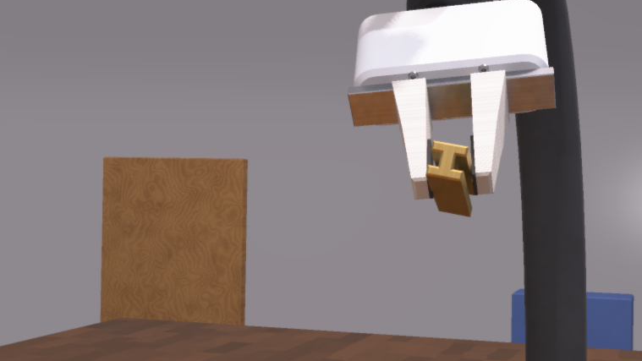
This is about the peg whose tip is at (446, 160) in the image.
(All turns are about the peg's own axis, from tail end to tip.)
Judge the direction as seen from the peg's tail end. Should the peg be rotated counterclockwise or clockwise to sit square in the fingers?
Clockwise
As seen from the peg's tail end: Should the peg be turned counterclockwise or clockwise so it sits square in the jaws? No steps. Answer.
Clockwise
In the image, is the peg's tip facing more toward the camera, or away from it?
Toward
